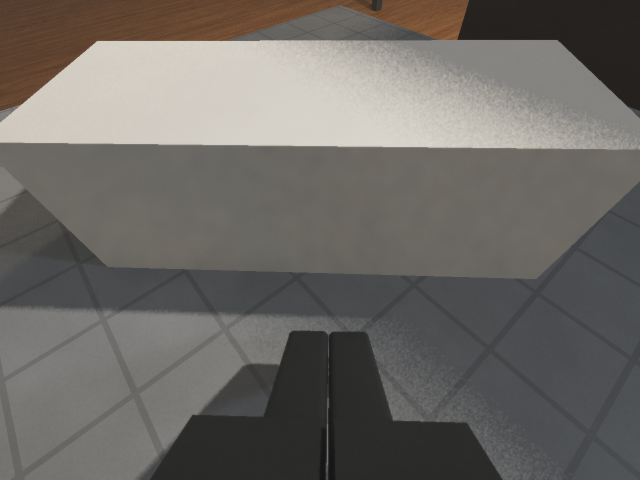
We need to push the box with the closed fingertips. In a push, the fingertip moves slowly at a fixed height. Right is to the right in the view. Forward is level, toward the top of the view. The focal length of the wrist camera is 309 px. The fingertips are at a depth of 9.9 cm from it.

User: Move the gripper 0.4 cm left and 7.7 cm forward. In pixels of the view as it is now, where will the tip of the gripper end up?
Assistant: (318, 184)

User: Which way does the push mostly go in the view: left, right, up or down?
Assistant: up

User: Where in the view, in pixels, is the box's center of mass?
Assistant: (317, 160)

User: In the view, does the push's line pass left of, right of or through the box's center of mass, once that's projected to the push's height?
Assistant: Through it

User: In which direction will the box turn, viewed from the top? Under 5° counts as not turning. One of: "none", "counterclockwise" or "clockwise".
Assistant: none

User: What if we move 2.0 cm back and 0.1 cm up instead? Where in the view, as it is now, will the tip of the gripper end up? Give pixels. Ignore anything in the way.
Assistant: (329, 419)
